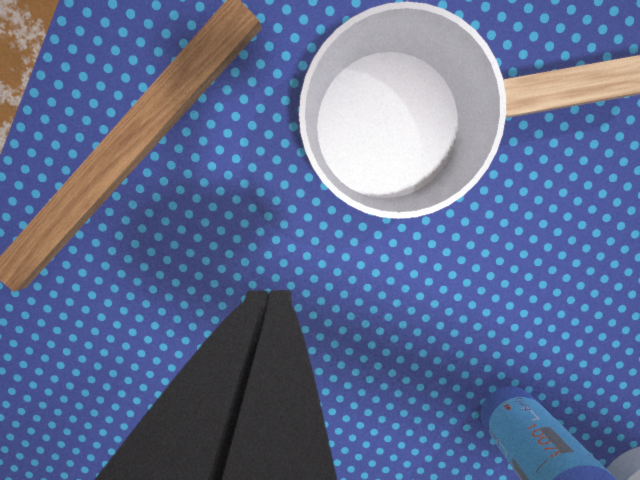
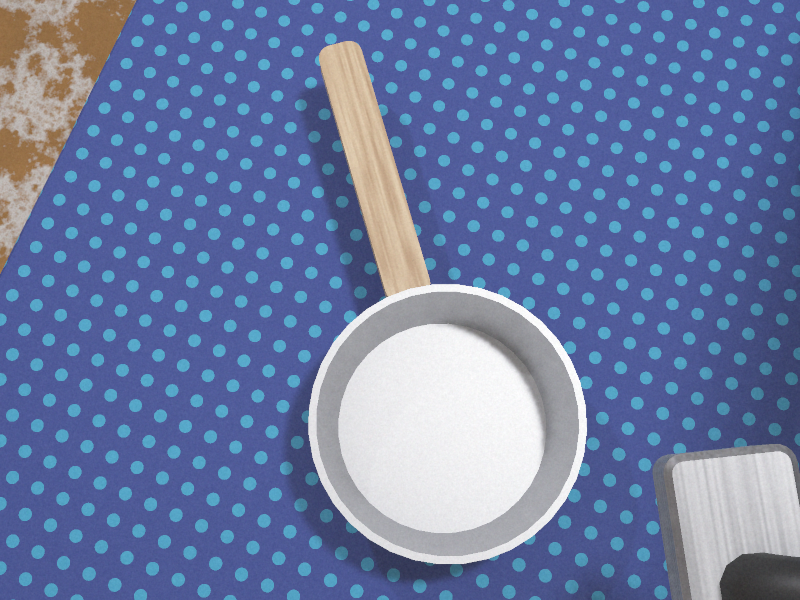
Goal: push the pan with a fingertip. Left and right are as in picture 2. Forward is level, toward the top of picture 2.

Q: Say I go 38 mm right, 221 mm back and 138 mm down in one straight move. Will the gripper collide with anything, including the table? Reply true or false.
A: true
